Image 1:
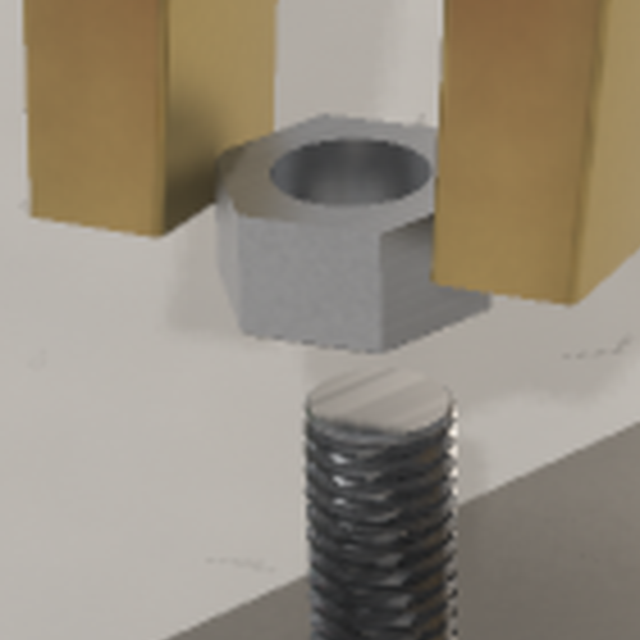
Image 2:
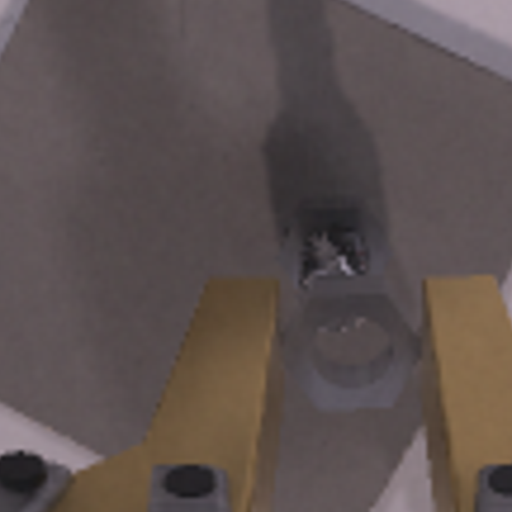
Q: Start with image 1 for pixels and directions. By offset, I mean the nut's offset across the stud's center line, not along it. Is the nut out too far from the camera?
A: Yes
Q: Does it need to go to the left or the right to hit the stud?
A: right
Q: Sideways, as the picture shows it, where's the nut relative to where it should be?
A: Too far left
